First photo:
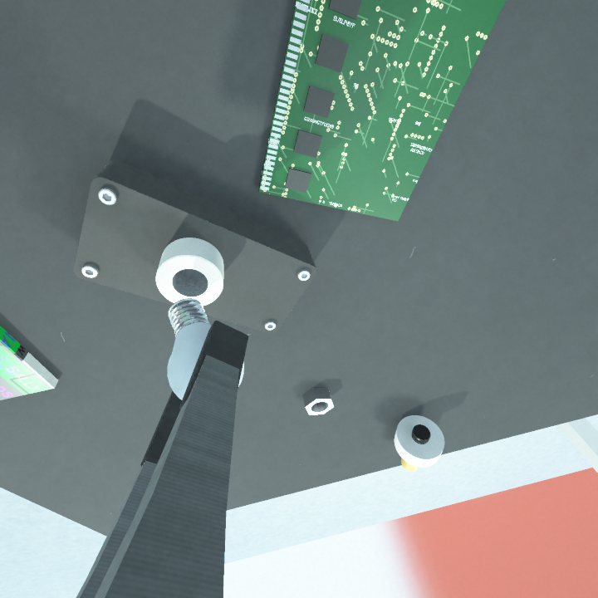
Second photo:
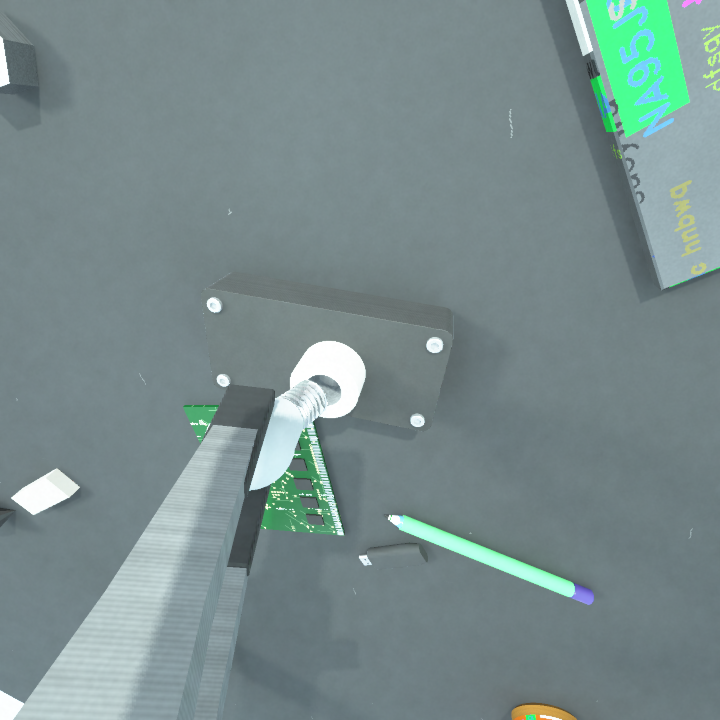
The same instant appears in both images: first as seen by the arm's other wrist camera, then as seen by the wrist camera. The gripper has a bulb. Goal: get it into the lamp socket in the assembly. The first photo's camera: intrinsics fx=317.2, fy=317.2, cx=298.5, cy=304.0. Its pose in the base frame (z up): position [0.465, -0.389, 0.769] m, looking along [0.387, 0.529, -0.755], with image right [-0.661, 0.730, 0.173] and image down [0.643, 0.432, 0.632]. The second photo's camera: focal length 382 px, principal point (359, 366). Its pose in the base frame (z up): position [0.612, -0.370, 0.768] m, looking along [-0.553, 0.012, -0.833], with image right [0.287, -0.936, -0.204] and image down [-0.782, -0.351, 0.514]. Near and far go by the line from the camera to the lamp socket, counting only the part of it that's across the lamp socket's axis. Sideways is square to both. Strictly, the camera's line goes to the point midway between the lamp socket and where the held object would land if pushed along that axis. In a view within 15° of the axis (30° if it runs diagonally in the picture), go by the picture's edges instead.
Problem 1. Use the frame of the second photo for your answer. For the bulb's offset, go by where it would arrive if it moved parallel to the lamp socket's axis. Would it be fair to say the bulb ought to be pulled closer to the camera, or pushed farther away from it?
pushed
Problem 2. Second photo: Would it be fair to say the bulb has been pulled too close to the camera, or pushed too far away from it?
pulled
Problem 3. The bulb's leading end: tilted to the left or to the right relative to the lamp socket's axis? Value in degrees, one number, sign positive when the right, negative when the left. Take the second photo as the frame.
19
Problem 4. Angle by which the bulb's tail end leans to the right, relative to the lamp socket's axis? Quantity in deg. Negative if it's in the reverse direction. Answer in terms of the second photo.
-19
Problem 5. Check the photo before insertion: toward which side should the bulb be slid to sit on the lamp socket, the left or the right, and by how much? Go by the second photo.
The right, 2.1 mm
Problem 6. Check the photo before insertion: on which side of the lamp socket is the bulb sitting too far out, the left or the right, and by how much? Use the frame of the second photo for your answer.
The left, 2.1 mm
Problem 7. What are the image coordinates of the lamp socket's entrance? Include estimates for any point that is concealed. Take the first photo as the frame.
(190, 283)
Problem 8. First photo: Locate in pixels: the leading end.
(185, 309)
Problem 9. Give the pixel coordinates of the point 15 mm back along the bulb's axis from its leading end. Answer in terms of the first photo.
(197, 341)
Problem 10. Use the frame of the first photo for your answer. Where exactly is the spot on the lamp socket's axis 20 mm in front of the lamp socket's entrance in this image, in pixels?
(185, 319)
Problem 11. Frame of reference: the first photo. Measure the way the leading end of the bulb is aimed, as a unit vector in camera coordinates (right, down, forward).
[-0.46, -0.70, 0.56]
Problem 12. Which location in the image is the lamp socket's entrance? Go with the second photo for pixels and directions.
(323, 390)
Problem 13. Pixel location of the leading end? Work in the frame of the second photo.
(313, 396)
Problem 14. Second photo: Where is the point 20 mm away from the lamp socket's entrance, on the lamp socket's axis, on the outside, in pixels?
(303, 429)
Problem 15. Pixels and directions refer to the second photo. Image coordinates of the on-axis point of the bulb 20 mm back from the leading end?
(266, 431)
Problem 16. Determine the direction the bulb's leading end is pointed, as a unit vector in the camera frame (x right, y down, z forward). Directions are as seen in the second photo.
[0.53, -0.42, 0.74]
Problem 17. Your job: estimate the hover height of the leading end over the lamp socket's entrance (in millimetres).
9.7 mm
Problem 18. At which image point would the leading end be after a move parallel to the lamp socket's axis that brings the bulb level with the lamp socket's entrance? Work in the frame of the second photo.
(322, 379)
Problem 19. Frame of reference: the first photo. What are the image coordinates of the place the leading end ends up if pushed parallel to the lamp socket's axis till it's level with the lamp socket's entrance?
(187, 292)
